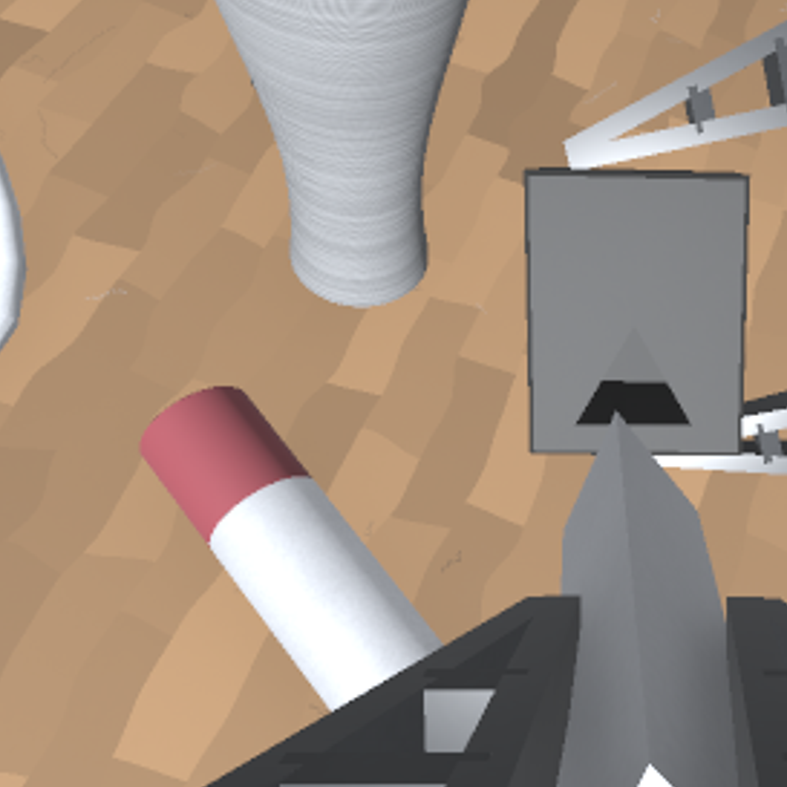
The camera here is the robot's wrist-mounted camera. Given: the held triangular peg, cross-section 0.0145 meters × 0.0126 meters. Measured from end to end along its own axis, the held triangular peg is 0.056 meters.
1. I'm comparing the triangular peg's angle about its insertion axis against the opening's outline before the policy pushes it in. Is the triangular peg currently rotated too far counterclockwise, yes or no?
Yes.
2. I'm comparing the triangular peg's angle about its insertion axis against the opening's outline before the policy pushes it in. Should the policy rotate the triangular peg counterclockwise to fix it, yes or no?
No.
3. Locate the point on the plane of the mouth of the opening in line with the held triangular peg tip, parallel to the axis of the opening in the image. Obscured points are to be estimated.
(631, 422)
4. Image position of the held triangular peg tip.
(626, 484)
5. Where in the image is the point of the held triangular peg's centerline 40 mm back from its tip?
(649, 709)
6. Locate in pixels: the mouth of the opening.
(634, 392)
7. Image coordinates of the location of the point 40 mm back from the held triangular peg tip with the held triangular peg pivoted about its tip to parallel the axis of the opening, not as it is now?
(610, 663)
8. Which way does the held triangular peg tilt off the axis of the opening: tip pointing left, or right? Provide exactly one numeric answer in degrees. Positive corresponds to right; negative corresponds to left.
-4
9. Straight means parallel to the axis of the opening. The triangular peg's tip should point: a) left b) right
b
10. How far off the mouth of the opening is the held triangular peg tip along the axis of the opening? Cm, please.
Can't tell exactly from nearly end-on: about 1.5 to 3 cm. A look from the side would help.
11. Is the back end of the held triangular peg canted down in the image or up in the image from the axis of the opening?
down
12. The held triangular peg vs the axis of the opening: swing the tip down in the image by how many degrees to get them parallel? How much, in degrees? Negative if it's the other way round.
+5
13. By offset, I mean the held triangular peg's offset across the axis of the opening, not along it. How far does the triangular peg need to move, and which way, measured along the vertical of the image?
4 mm toward the top
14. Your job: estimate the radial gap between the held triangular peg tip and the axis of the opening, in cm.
0.4 cm
